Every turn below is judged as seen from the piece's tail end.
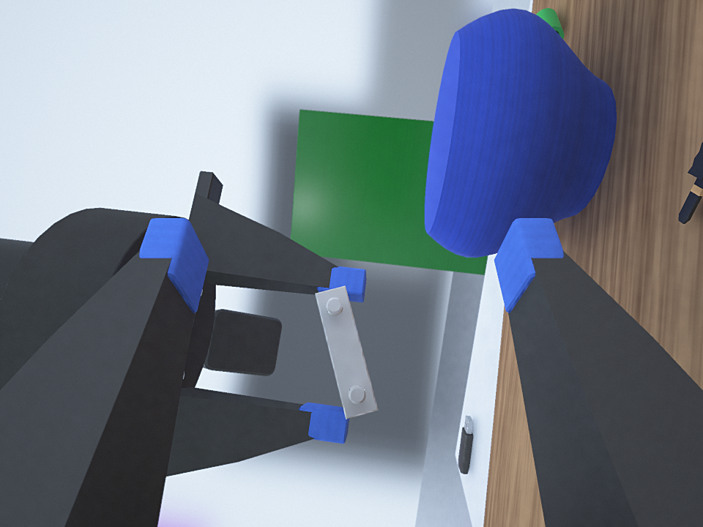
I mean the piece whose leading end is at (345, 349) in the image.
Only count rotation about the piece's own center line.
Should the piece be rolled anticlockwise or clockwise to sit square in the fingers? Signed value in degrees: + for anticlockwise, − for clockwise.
22

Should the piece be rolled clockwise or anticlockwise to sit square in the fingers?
Anticlockwise
